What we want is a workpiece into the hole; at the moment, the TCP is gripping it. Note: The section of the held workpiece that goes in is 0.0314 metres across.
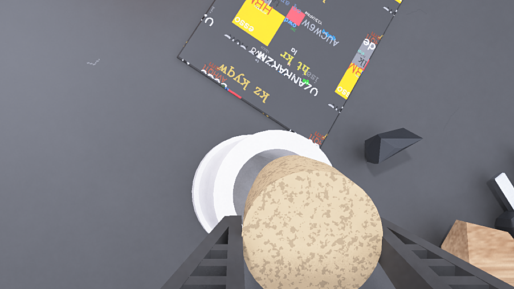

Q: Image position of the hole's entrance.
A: (278, 195)

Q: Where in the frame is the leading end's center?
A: (293, 195)

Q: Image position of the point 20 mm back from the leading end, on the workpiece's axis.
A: (302, 216)

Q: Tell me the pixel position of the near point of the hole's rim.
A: (232, 190)

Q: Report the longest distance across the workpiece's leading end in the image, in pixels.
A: 83

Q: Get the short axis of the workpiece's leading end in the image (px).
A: 80

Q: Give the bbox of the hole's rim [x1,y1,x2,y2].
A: [232, 148, 321, 241]

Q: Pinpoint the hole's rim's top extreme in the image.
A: (281, 149)

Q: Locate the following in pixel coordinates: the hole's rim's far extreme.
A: (321, 199)

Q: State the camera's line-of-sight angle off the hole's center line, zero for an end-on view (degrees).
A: 17

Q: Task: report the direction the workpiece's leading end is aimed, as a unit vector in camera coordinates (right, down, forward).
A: [0.00, -0.15, 0.99]

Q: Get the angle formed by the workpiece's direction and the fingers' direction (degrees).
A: 0

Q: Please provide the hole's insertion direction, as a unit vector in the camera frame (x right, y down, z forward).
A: [-0.21, 0.10, 0.97]

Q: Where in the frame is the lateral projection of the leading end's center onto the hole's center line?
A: (293, 196)

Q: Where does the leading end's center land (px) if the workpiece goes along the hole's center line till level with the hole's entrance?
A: (278, 194)

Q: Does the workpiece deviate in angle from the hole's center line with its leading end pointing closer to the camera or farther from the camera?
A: farther

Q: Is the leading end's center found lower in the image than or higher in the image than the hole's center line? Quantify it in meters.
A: 0.000 m

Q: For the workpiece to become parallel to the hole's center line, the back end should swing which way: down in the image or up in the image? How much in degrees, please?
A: 16° up

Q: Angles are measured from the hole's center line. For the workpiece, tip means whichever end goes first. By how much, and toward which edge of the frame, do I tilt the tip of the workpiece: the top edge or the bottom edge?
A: 16° toward the bottom edge
